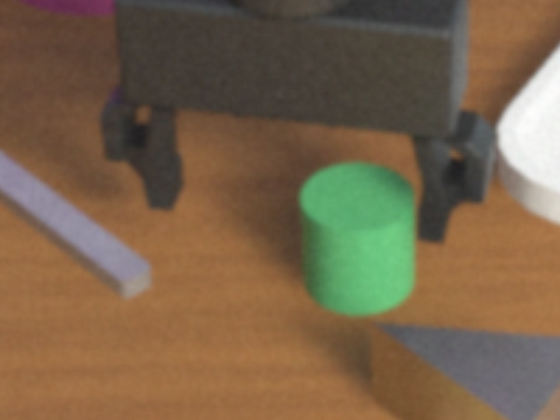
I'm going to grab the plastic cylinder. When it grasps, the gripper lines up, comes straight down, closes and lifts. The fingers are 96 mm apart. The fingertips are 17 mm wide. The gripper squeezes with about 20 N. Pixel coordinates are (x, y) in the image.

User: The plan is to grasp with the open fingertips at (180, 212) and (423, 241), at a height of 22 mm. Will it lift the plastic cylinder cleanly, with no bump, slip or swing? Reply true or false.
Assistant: true
